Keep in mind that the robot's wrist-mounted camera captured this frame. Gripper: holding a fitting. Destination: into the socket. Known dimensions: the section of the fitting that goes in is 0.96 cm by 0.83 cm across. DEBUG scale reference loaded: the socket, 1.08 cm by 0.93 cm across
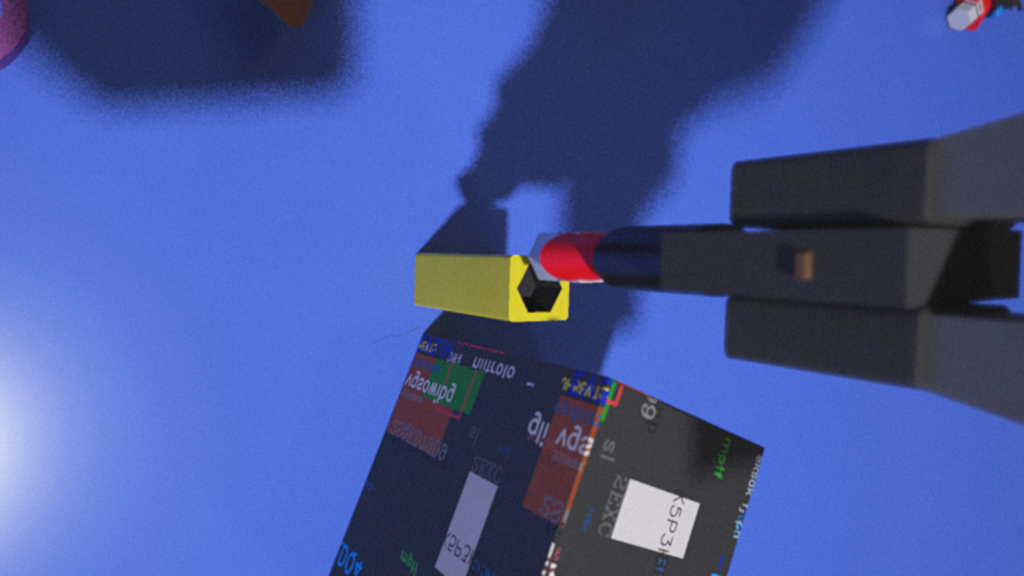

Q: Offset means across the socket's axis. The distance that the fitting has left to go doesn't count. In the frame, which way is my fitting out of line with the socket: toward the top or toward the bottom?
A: top
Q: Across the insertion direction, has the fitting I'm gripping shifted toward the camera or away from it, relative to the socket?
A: It has shifted toward the camera.
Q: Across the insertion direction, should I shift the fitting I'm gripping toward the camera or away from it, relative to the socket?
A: I should shift it away from the camera.
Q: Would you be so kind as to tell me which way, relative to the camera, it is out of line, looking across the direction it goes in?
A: Toward the camera
